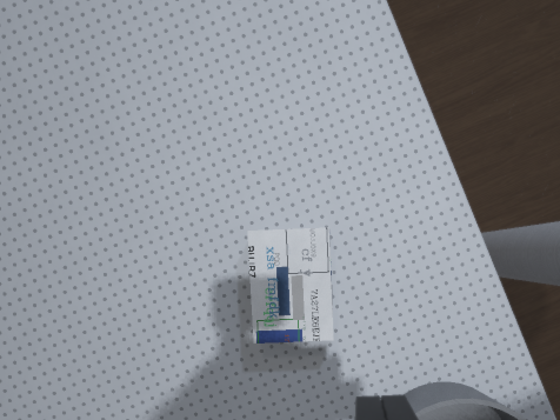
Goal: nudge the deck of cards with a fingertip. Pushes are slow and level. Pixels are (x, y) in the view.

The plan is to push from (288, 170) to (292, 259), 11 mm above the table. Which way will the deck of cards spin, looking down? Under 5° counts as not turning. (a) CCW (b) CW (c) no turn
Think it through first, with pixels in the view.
In the view, it goes mostly down.
The center of mass is at (292, 285).
The push's line passes through the center of mass.
Pushing down, through the center of mass, slides it with almost no turn.
Answer: c
